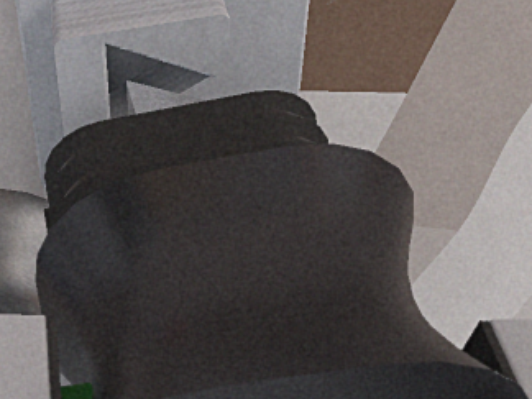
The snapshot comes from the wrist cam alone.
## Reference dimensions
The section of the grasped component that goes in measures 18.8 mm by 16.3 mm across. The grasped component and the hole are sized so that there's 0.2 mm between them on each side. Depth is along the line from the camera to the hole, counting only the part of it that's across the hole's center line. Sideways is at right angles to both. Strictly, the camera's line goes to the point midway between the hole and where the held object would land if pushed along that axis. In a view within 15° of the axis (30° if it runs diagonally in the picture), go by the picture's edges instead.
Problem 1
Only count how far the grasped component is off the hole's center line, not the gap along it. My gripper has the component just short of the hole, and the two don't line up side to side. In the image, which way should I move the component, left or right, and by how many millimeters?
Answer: Left, 2 mm

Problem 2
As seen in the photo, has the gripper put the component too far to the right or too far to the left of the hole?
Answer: It has put it too far to the right.

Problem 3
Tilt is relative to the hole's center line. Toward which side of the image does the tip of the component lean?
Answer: Left
